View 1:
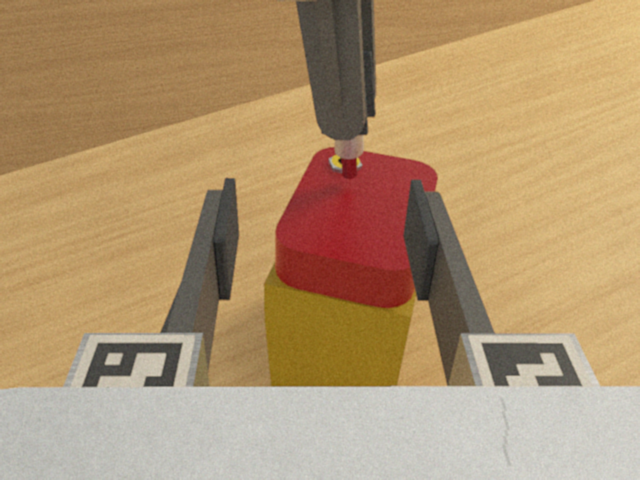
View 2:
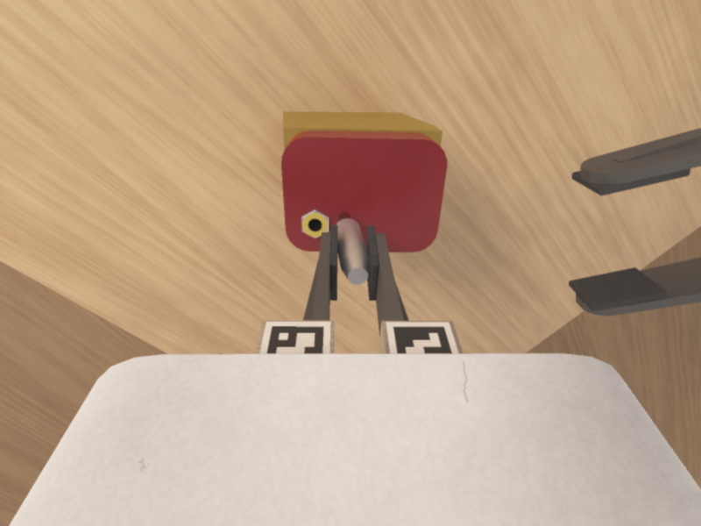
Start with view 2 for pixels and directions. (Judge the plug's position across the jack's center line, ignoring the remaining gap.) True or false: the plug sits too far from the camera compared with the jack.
False

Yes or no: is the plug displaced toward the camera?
Yes

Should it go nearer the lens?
No

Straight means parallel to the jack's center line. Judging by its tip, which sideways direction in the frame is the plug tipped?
Left

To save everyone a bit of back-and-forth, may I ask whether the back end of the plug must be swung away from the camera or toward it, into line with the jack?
Toward

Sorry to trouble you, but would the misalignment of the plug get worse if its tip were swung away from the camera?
No

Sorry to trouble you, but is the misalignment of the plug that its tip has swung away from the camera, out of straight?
No

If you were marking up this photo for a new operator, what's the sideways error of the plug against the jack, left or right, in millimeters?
Right, 11.6 mm

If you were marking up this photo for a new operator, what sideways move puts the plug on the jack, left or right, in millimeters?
Left, 11.6 mm

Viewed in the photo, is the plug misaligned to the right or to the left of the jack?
Right
